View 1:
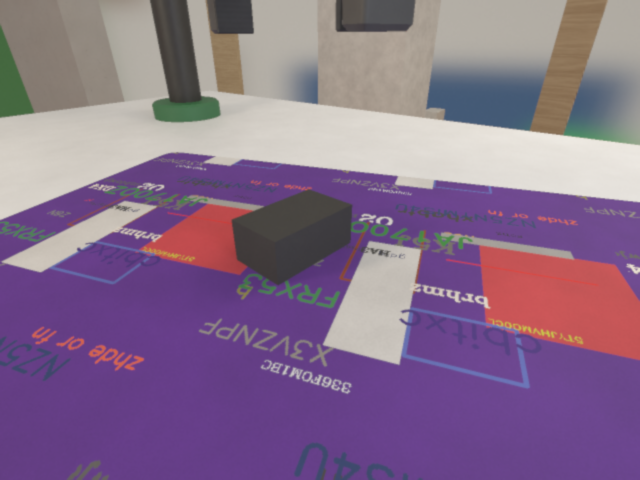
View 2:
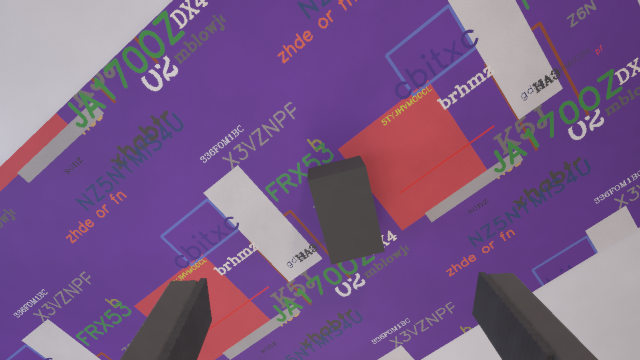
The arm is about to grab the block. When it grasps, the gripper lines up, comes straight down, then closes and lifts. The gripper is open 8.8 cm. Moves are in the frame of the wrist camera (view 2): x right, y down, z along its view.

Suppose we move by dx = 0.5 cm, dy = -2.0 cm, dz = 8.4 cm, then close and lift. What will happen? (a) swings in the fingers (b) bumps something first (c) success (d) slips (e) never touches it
c
